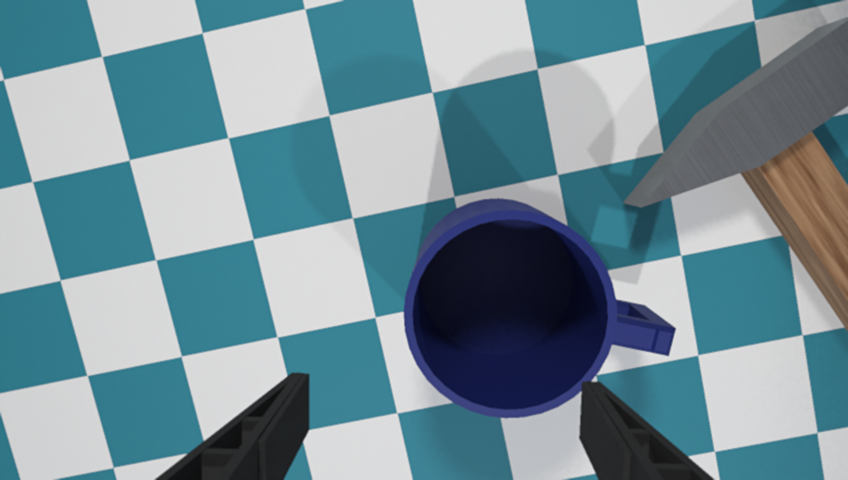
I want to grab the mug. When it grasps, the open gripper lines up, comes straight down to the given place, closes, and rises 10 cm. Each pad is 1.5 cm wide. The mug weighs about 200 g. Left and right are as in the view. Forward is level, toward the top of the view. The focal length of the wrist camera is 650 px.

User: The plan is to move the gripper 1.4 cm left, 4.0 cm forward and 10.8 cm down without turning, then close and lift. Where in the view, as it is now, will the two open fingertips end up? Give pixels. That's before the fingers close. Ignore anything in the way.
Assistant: (330, 211) and (495, 215)

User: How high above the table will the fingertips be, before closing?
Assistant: 5.6 cm

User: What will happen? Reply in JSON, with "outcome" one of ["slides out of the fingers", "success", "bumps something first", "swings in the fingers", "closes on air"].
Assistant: {"outcome": "bumps something first"}

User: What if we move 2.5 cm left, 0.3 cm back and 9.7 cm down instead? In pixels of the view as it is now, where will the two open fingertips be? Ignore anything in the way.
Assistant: (300, 319) and (469, 324)

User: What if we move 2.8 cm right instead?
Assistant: (419, 403) and (693, 411)

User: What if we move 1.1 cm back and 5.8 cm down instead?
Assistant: (347, 370) and (546, 376)

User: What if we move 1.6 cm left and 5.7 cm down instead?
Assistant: (297, 339) and (497, 345)

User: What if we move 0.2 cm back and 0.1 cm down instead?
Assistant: (310, 406) and (579, 414)

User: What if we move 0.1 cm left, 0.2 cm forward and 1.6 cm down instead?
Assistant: (320, 372) and (566, 379)
